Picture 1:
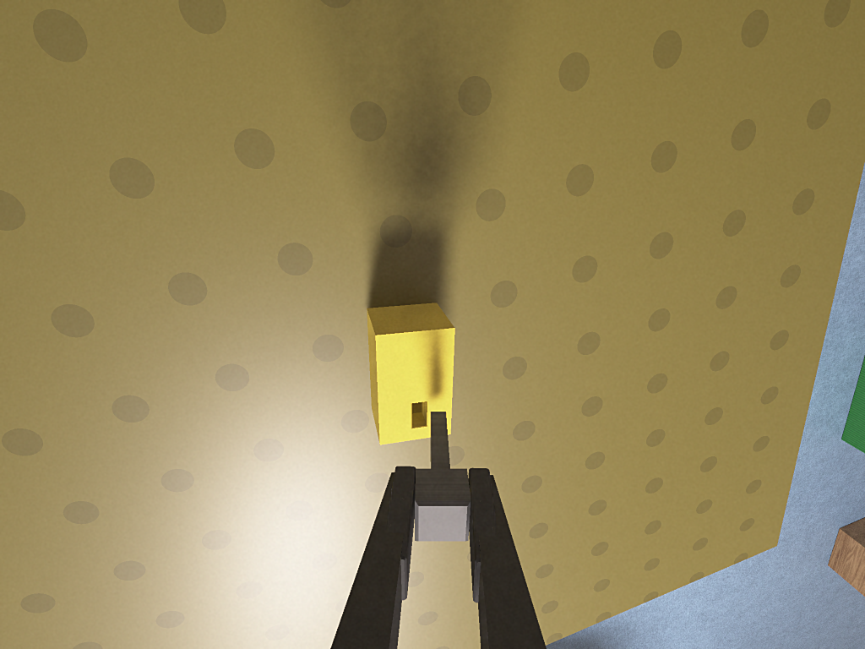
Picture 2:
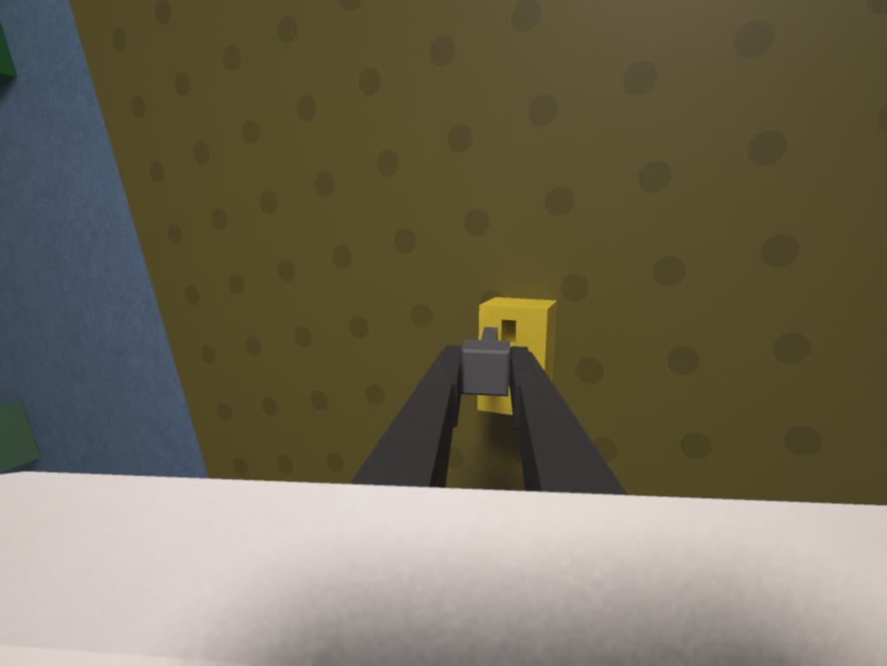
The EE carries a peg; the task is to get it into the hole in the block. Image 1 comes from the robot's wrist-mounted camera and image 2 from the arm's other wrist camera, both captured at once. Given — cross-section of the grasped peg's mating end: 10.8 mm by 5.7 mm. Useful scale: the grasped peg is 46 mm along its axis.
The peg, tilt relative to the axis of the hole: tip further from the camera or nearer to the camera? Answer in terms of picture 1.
further
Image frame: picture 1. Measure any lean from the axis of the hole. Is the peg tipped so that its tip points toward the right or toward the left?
Its tip points toward the right.
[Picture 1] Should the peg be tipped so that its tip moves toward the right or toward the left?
Its tip should move toward the left.
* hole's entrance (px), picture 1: [419, 415]
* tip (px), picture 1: [438, 423]
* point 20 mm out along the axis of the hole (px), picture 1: [432, 448]
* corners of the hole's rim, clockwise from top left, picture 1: [411, 403], [427, 401], [427, 425], [411, 428]
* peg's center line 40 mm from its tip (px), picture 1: [441, 508]
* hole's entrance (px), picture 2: [508, 333]
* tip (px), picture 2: [490, 340]
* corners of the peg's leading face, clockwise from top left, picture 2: [484, 326], [498, 327], [497, 353], [483, 352]
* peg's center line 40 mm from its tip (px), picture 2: [485, 368]
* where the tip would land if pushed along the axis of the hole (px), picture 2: [496, 335]
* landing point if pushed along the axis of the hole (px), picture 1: [432, 410]
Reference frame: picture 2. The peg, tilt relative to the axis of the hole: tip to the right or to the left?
left
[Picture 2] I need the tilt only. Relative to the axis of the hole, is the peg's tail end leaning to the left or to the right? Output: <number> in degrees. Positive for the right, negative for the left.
+14
